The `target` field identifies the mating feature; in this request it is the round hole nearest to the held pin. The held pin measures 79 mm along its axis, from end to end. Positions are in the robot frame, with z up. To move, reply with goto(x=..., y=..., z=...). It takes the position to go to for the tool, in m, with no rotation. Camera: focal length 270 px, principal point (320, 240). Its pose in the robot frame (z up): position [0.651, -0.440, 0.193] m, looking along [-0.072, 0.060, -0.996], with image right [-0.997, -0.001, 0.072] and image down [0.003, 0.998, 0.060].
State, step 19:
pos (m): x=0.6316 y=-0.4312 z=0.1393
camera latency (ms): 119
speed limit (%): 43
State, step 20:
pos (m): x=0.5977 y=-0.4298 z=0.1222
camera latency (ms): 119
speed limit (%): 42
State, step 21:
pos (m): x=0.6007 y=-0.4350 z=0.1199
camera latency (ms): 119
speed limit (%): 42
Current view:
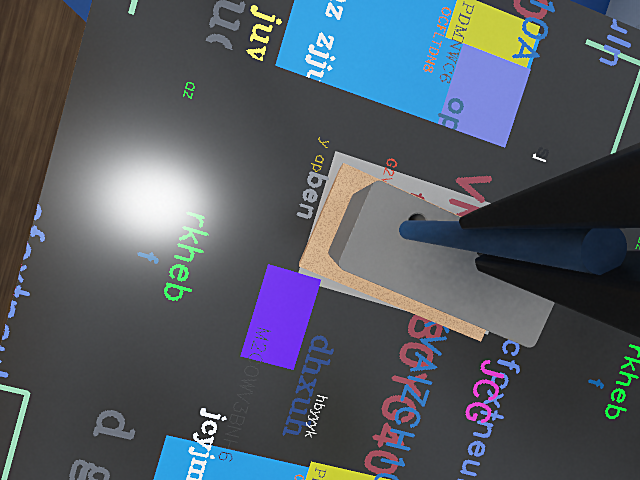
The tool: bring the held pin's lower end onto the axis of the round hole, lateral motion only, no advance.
goto(x=0.5946, y=-0.4381, z=0.1199)
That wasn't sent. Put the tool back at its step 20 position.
goto(x=0.5977, y=-0.4298, z=0.1222)
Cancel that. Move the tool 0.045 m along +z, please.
goto(x=0.6007, y=-0.4350, z=0.1649)
